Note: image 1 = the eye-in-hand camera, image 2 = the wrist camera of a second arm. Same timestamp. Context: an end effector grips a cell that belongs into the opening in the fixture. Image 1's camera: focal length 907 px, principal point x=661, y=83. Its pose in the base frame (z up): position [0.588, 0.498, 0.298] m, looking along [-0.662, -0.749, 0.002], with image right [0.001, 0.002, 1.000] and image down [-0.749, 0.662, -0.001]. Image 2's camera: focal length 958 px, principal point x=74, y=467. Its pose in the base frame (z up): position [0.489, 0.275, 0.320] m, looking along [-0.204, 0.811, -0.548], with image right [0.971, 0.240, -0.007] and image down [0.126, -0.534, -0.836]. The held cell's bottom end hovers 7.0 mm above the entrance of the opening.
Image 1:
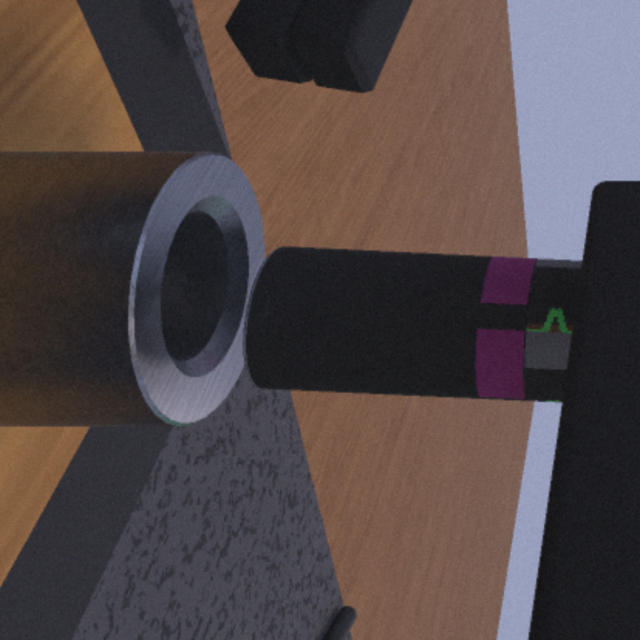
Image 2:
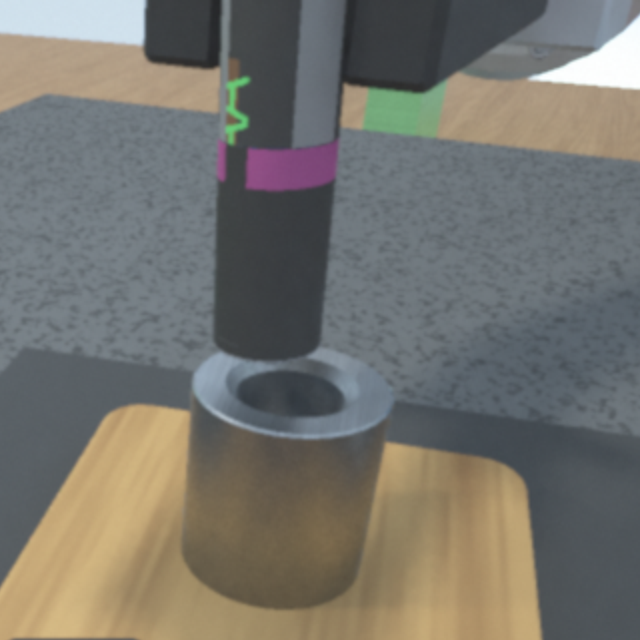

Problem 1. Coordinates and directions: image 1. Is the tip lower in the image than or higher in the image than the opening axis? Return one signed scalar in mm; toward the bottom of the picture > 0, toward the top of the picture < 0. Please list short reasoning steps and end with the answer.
Tip at x=271, y=316, opening at x=208, y=284
Gap along the axis ≈ 7.0 mm
Pushed straight in, it lands at x=218, y=316
Its miss has a component of 31.6 px toward the bottom of the picture
Scale that way ≈ 7.9 px/mm
Offset = 31.6 / 7.9 = 4.0 mm
Final answer: 4.0
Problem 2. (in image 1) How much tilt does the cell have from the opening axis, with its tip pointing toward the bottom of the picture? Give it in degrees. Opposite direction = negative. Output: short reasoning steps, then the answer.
Tip at x=271, y=316
30 mm back along its center line: x=498, y=326
If it were straight, that would be at x=498, y=315
The difference has a component of 11.2 px toward the bottom of the picture
At about 7.79 px/mm, that's 11.2 / 7.79 = 1.4 mm
Its rear end leans asin(1.4 / 30) = 3° that way, so its tip points toward the top of the picture
Final answer: -3
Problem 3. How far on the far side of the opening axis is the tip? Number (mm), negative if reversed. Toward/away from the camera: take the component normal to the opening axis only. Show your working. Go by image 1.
Image 1: tip at x=271, y=316, opening at x=208, y=284
Image 2: tip at x=266, y=342, opening at x=291, y=384
Let g be the gap along the axis, d the offset away from image 1's camera, and s the offset downward in image 1
s ≈ 4.0 mm
In image 1 it looks 7.9 mm out along the axis: 0.9 g + 0.44 d - 0.01 s = 7.9
In image 2 it looks -5.2 mm across the axis (right is positive): -0.81 d - 0.58 s = -5.2
Solving: g = 7.1 mm, d = 3.6 mm
Final answer: 3.6
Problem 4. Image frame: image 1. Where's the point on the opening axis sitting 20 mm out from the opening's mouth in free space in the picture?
x=363, y=284
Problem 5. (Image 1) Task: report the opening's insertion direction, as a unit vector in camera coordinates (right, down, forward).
[-1.00, 0.00, 0.00]
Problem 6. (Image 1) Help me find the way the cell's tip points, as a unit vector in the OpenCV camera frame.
[-1.00, -0.05, -0.02]
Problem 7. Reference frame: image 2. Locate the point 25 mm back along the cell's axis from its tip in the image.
x=274, y=197
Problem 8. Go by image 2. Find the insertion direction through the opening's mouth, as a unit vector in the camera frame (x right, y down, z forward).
[0.01, 0.84, 0.55]
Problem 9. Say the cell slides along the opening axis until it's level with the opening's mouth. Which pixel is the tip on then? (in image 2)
x=261, y=378
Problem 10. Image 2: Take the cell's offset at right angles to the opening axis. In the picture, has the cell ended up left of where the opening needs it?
Yes
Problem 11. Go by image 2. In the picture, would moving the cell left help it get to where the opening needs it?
No
